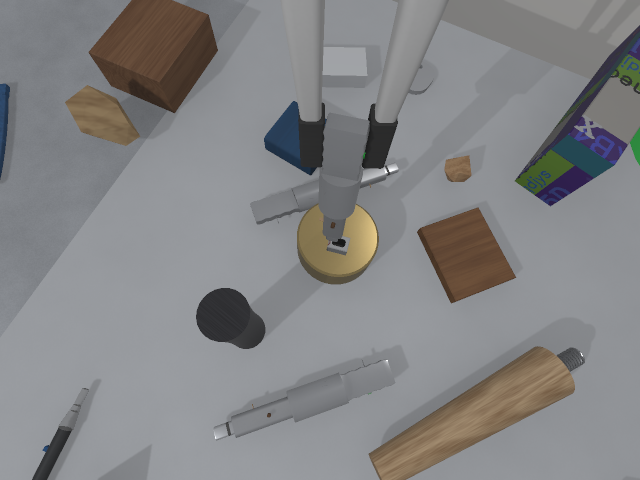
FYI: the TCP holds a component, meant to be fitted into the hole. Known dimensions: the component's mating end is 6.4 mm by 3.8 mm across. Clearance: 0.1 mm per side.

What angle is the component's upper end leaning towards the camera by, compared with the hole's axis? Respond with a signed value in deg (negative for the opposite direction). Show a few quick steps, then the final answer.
Tip at (332, 238)
50 mm back along its center line: (338, 194)
If it were straight, that would be at (341, 199)
The difference has a component of 3.7 px away from the camera
At about 2.22 px/mm, that's 3.7 / 2.22 = 1.7 mm
Its upper end leans asin(1.7 / 50) = 2° that way, so its tip points towards the camera
Answer: -2
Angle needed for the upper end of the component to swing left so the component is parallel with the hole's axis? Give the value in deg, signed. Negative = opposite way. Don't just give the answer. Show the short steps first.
Tip at (332, 238)
50 mm back along its center line: (338, 194)
If it were straight, that would be at (341, 199)
The difference has a component of 4.8 px left
At about 2.44 px/mm, that's 4.8 / 2.44 = 2.0 mm
Its upper end leans asin(2.0 / 50) = 2° that way, so its tip points right
Answer: -2
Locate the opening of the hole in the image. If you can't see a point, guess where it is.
(338, 242)
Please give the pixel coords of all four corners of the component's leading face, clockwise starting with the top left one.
(327, 233), (338, 236), (337, 242), (325, 239)
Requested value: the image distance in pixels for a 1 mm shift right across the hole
1.9
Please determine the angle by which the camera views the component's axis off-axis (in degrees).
21 degrees
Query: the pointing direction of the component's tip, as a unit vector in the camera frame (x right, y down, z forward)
[-0.02, 0.35, 0.94]
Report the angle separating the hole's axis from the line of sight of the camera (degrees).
19 degrees
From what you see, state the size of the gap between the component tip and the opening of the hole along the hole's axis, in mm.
2.5 mm
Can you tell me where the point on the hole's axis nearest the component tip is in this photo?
(339, 240)
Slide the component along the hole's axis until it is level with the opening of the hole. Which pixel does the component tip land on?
(331, 239)
